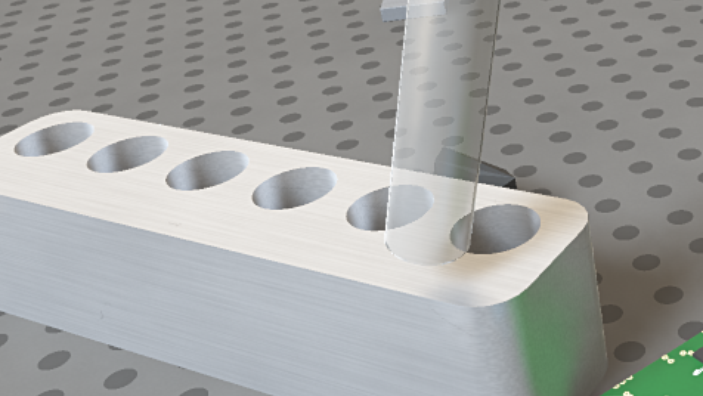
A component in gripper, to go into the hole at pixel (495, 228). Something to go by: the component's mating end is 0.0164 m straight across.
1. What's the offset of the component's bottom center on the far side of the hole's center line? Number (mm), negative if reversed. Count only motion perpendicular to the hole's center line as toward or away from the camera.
-13.7
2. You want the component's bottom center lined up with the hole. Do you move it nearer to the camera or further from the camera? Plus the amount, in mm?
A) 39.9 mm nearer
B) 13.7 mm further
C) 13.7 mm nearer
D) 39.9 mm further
B
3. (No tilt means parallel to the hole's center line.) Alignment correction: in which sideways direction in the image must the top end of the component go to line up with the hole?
Left
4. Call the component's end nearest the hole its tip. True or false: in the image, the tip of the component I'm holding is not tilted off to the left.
False
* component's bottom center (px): (427, 245)
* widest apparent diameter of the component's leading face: 77 px
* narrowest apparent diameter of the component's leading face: 40 px
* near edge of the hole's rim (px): (501, 252)
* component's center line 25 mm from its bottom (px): (440, 130)
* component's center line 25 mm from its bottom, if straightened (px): (404, 132)
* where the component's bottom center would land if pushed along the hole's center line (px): (433, 278)
